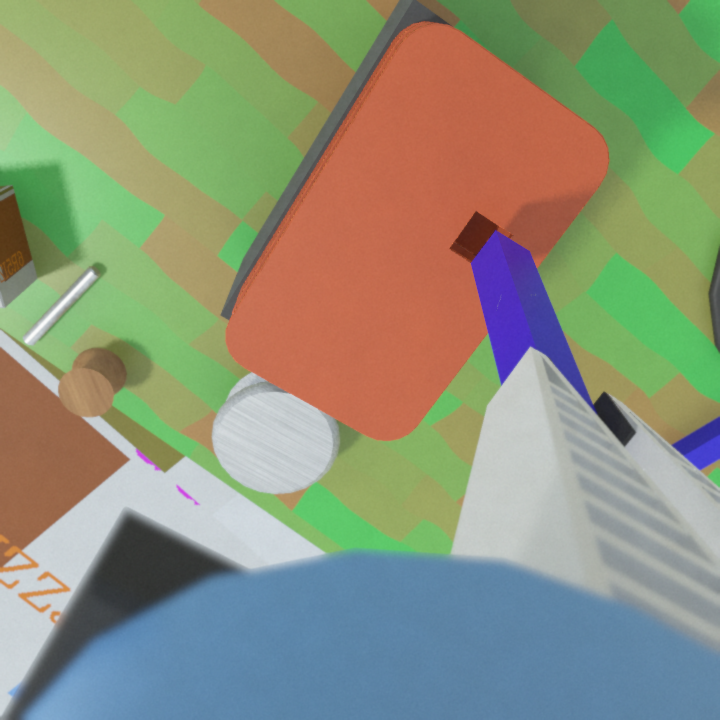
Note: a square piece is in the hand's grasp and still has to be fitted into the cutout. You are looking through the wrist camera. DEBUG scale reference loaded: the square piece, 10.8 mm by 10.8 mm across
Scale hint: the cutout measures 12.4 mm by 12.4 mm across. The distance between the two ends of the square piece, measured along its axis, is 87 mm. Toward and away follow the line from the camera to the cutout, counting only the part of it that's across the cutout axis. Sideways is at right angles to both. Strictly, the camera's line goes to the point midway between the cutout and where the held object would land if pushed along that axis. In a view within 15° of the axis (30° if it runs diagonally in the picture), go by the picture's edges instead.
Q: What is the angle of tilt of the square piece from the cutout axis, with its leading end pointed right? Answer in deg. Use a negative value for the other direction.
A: 6
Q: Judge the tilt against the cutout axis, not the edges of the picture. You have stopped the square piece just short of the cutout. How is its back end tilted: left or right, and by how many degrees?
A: Left, 6°
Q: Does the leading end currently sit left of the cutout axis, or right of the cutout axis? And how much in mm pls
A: 2.3 mm right
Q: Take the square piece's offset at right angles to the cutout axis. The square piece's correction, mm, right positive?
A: -2.3 mm
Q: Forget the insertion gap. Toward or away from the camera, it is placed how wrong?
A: Too far away from the camera
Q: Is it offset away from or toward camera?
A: Away
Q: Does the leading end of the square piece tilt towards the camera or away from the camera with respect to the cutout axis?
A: towards
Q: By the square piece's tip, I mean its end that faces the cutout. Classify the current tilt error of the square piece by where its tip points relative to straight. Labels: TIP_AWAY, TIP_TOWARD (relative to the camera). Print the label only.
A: TIP_TOWARD
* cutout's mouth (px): (481, 242)
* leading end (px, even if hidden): (499, 256)
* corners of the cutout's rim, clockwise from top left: (476, 211), (512, 235), (485, 272), (449, 248)
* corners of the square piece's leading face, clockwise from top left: (496, 232), (525, 250), (503, 279), (473, 261)
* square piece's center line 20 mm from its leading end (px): (511, 290)
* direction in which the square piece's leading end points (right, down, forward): [0.01, -0.52, 0.85]
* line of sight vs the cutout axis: 18°
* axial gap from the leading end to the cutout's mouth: 11.9 mm
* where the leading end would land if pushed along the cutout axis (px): (492, 243)
